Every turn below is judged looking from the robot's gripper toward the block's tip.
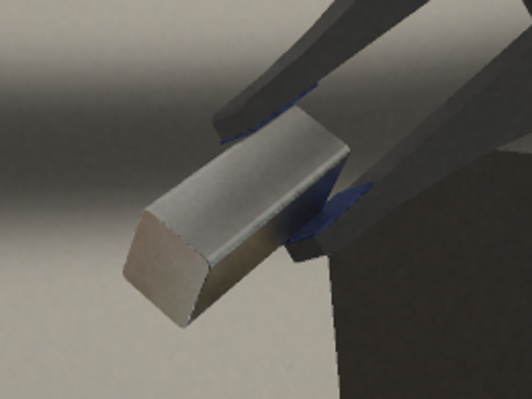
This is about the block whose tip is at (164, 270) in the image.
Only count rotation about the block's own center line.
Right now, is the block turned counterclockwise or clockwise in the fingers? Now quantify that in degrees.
clockwise, 31.2°

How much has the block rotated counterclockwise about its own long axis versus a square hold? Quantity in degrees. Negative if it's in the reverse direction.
-31.2

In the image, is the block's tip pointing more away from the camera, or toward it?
toward
